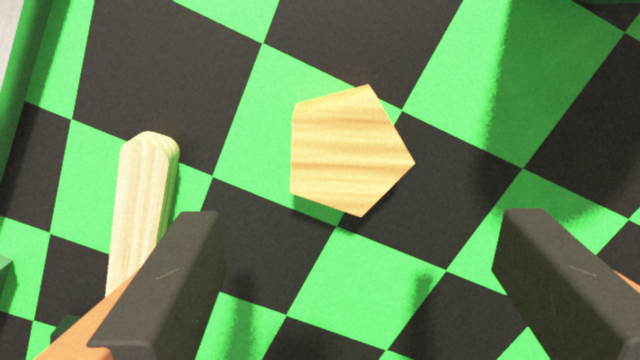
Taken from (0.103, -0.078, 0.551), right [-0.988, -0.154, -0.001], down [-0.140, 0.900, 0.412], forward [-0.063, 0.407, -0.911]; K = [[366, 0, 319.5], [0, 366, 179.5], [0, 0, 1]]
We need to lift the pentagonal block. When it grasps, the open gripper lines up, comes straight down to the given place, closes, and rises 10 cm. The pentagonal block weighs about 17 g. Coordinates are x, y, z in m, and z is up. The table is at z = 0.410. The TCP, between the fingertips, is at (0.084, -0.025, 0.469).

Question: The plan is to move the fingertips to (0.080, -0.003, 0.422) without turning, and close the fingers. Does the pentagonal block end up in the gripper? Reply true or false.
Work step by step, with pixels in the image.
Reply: Open fingertips: (259, 224) and (437, 223)
Their height above the table: 0.012 m
Way in: clear.
The fingers overlap it by 0.008 m from their tips.
They meet a corner or a slope.
That's too steep for friction to hold.
Answer: false
